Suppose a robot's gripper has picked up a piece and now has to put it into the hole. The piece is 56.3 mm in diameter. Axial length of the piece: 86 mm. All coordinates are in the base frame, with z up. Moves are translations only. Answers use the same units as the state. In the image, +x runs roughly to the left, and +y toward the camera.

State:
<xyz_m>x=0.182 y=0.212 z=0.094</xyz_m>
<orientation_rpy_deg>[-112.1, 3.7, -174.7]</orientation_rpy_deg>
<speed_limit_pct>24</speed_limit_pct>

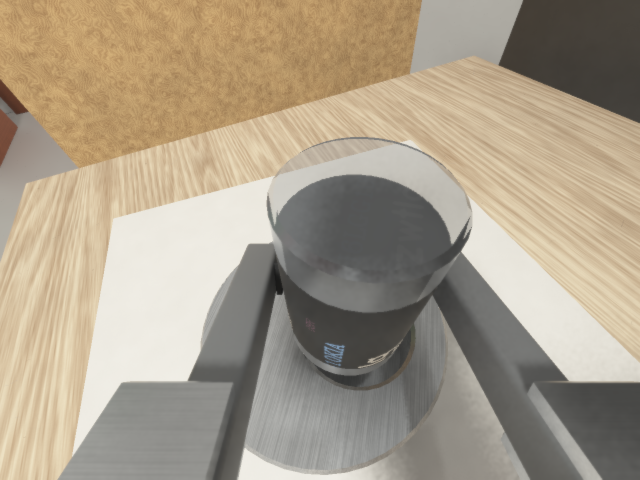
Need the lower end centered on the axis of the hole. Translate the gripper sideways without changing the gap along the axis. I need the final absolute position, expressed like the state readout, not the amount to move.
x=0.177 y=0.212 z=0.094
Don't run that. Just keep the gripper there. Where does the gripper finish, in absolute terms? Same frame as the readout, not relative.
x=0.182 y=0.212 z=0.094
